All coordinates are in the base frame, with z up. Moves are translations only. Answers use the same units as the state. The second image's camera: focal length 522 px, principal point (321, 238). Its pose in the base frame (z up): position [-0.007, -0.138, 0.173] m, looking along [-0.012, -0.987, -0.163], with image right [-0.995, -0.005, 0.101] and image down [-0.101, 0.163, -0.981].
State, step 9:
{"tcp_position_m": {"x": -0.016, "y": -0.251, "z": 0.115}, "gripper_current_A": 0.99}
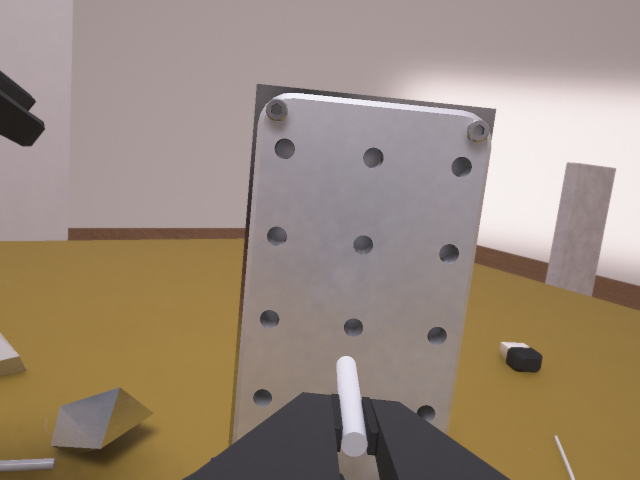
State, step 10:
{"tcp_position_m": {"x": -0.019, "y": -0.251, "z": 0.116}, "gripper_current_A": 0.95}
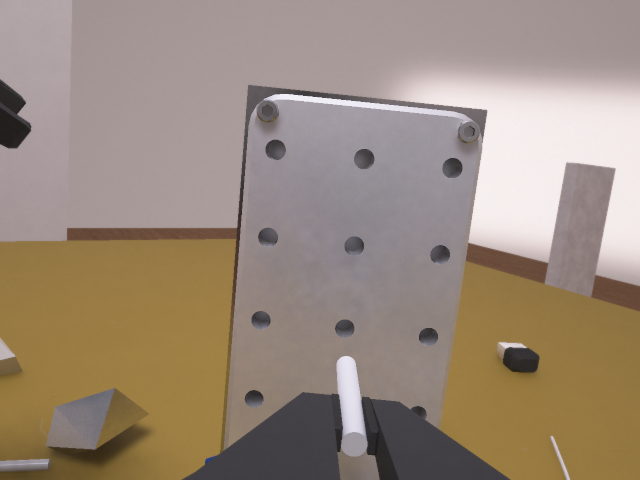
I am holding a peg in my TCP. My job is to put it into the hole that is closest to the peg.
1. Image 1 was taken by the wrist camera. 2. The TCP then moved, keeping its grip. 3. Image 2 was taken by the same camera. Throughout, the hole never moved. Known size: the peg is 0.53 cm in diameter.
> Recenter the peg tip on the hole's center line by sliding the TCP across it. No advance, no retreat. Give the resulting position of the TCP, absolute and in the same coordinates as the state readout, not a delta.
{"x": -0.019, "y": -0.251, "z": 0.120}

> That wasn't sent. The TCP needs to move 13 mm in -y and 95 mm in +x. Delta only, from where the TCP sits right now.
{"x": 0.095, "y": -0.013, "z": 0.000}

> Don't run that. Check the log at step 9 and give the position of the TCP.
{"x": -0.016, "y": -0.251, "z": 0.115}
